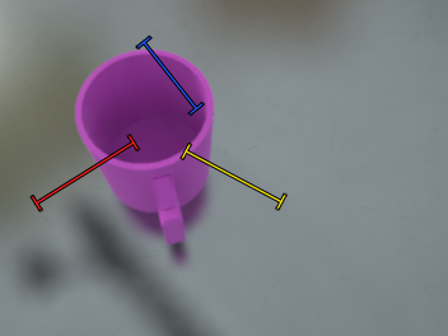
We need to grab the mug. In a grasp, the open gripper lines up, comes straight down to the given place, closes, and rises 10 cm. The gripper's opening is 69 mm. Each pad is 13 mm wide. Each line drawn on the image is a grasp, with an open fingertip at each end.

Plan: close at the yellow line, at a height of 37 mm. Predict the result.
It's held firmly, and lifts cleanly.
